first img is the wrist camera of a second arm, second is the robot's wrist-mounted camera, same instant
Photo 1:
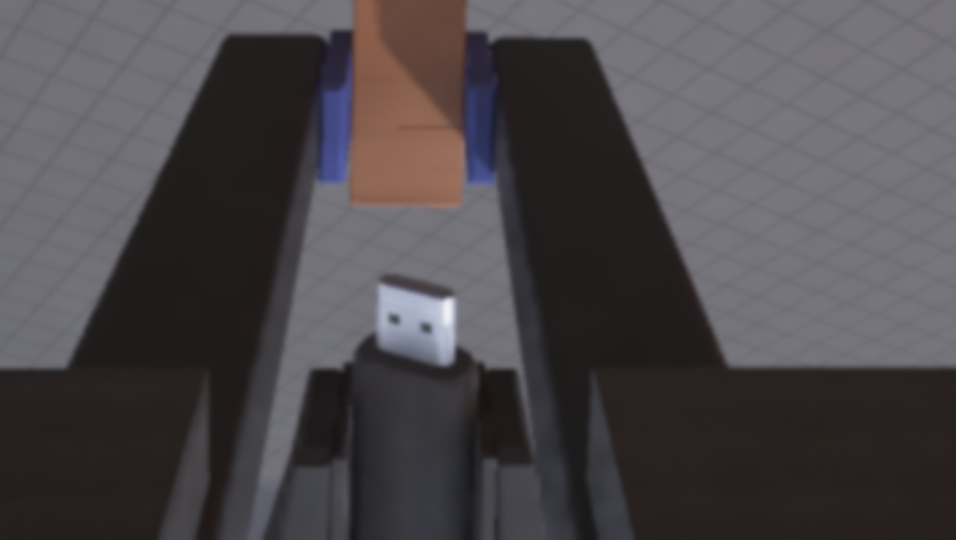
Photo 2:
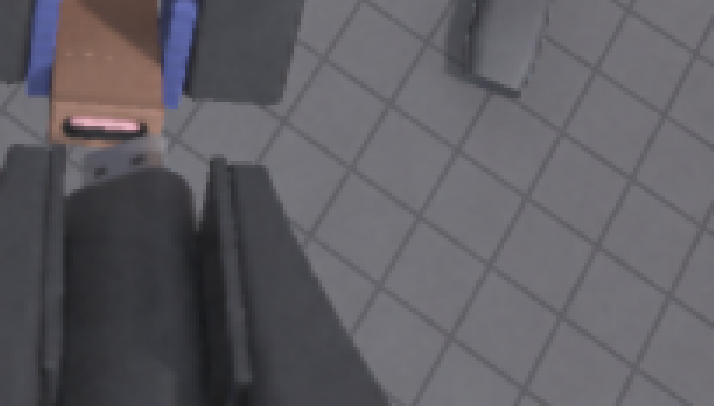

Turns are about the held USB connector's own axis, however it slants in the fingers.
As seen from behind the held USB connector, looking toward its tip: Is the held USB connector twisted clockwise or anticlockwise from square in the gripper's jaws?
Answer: Anticlockwise
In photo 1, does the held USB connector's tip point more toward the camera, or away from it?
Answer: Toward
